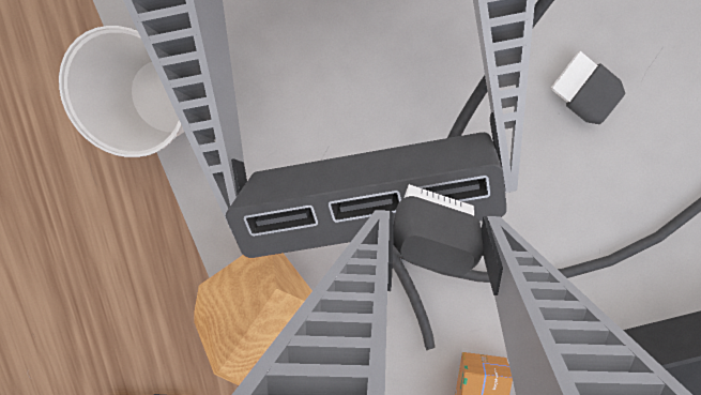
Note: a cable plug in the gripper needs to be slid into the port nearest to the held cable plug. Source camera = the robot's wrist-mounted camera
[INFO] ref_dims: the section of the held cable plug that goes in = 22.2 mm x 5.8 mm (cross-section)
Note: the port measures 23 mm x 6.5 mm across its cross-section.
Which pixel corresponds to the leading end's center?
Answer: (438, 202)

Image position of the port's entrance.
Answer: (452, 192)

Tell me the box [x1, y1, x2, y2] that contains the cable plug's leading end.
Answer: [403, 184, 473, 220]

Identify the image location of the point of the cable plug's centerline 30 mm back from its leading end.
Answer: (437, 251)

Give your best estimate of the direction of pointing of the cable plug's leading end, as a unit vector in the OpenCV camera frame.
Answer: [0.02, -0.55, 0.84]

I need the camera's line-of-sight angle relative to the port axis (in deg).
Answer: 25 degrees

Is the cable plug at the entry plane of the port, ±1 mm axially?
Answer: no

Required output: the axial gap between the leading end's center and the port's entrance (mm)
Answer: 5.0 mm

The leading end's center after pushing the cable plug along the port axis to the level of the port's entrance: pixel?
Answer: (437, 196)

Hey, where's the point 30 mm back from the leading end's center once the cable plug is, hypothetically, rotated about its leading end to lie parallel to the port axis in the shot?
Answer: (442, 250)

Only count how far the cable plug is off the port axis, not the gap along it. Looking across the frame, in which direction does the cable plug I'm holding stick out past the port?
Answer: To the left.

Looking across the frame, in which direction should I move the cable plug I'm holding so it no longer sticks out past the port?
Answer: To the right.

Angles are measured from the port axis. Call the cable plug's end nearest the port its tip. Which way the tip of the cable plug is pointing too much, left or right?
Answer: It points too much to the right.

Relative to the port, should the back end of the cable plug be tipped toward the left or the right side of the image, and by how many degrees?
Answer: Toward the right side, 2 degrees

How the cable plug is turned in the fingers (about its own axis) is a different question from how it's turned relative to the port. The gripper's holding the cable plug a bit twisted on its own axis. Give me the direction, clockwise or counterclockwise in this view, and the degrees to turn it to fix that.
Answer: Counterclockwise, 14°

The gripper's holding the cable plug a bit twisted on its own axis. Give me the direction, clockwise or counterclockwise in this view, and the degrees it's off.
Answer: Clockwise, 14°

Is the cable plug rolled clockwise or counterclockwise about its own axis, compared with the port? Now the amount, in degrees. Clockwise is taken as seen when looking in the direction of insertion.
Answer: clockwise, 29 degrees

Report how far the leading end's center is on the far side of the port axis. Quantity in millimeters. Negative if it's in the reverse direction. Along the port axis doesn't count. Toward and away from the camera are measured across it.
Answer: +0.8

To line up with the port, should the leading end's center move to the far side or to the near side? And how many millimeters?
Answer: near side, 0.8 mm
